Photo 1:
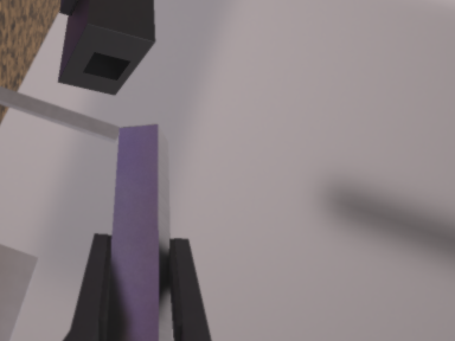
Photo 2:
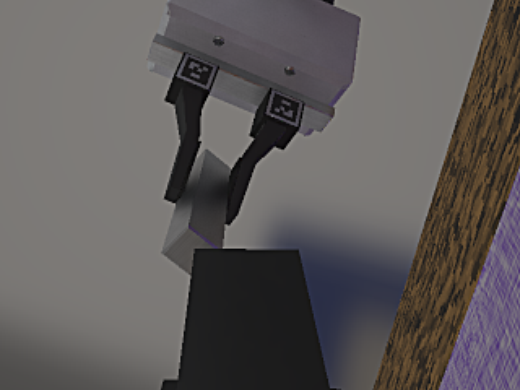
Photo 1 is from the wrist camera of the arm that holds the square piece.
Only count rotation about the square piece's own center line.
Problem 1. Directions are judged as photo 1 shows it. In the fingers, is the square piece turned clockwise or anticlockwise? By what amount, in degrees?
17.4 deg anticlockwise
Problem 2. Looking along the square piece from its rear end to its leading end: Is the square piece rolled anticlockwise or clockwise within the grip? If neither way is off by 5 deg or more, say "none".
anticlockwise
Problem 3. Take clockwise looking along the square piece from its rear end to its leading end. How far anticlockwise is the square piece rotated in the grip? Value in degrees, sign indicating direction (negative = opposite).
+17.4
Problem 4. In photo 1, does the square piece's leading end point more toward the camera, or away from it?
away
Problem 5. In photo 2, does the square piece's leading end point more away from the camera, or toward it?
toward
